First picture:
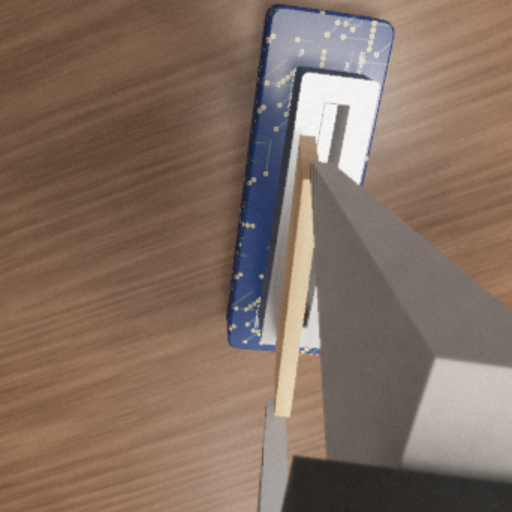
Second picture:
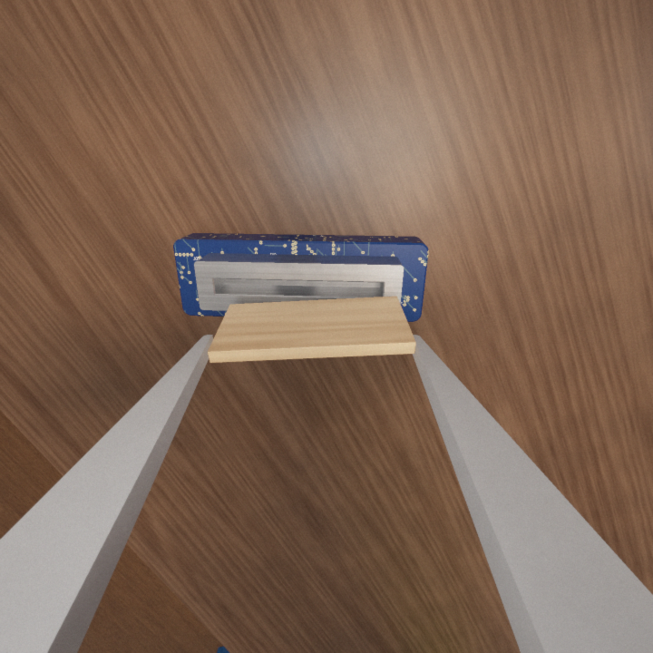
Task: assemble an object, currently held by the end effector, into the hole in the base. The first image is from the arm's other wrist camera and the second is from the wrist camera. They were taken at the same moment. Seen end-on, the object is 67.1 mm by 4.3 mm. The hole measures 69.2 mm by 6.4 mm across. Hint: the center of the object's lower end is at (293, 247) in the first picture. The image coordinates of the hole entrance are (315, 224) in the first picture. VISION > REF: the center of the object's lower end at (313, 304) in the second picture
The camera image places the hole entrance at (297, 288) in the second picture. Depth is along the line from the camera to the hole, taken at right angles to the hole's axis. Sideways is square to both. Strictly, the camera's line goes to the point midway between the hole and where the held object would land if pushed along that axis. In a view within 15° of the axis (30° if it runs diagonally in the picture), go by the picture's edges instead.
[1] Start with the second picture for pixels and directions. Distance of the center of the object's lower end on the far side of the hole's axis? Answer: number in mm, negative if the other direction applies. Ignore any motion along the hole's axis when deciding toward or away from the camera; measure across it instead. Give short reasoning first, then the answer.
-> The second picture: leading end at (313, 304), hole at (297, 288)
The first picture: leading end at (293, 247), hole at (315, 224)
Let g be the gap along the axis, d the offset away from the second picture's camera, and s the offset to the right in the second picture
s ≈ 8.1 mm
In the second picture it looks 3.5 mm out along the axis: 0.32 g + 0.94 d - 0.08 s = 3.5
In the first picture it looks 3.6 mm out along the axis: 0.38 g - 0.71 d + 0.59 s = 3.6
Solving: g = 3.1 mm, d = 3.3 mm
Final answer: 3.3

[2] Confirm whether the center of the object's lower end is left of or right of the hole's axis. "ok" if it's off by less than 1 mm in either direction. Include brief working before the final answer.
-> Leading end at (313, 304), hole at (297, 288)
Gap along the axis ≈ 3.1 mm
Pushed straight in, it lands at (314, 302)
Its miss has a component of 20.0 px right
Scale that way ≈ 2.45 px/mm
Offset = 20.0 / 2.45 = 8.2 mm
Final answer: right

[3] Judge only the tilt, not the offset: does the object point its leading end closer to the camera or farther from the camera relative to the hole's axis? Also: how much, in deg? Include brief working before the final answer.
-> Leading end at (313, 304)
30 mm back along its center line: (311, 343)
If it were straight, that would be at (305, 335)
The difference has a component of 6.2 px farther from the camera
At about 2.7 px/mm, that's 6.2 / 2.7 = 2.3 mm
Its tail end leans asin(2.3 / 30) = 4° that way, so its leading end points closer to the camera
Final answer: 4 degrees closer

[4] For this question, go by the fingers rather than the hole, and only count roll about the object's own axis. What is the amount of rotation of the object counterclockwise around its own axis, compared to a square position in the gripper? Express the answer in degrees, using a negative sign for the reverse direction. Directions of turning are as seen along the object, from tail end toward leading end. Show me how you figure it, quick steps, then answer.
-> Across its leading end, its midline runs from (231, 308) to (396, 300)
Square in the fingers, that would run from (230, 304) to (396, 304)
So it's rolled about 3° counterclockwise
Final answer: 3

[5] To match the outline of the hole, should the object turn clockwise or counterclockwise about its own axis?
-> clockwise

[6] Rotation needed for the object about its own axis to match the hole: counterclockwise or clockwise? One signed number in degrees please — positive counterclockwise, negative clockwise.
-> -3
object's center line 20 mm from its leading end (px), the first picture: (294, 280)
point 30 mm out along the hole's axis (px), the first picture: (333, 266)
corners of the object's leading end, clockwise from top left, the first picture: (299, 134), (315, 135), (289, 342), (275, 341)
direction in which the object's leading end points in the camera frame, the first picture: [0.05, -0.48, 0.88]
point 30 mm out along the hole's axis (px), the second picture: (286, 315)
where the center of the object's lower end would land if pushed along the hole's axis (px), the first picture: (292, 243)

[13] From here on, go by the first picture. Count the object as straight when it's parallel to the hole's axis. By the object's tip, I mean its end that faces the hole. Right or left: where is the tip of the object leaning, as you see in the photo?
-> right

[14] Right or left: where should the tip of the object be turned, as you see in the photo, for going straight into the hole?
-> left

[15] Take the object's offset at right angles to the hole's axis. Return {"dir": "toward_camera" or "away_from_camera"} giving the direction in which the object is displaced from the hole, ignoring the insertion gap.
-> {"dir": "away_from_camera"}

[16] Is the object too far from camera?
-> Yes
